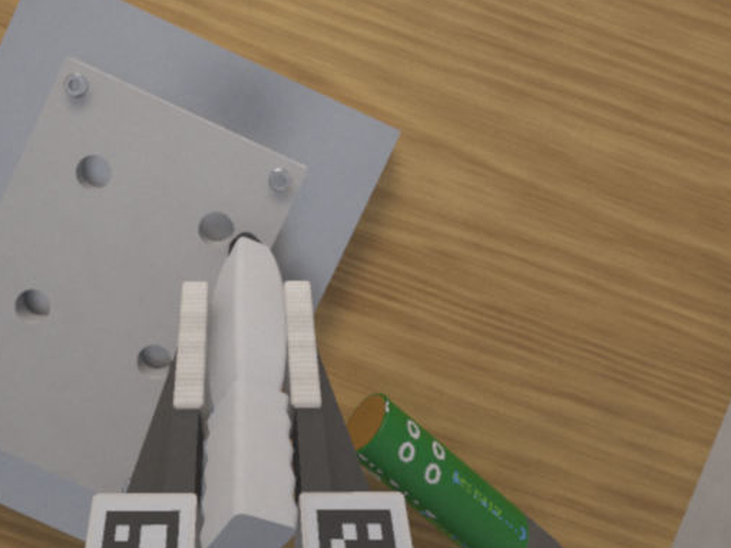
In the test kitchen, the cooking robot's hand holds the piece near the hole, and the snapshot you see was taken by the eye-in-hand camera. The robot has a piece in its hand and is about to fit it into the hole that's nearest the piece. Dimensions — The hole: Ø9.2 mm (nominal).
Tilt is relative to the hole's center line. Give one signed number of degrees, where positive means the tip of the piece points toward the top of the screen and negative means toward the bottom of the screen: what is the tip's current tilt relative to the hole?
25
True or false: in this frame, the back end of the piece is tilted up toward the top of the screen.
False
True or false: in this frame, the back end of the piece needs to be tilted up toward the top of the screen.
True
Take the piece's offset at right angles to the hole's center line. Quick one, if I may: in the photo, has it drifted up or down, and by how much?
Down, 2.2 mm
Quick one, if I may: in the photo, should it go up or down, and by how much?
Up, 2.2 mm
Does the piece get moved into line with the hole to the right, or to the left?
left
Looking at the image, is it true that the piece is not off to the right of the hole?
No
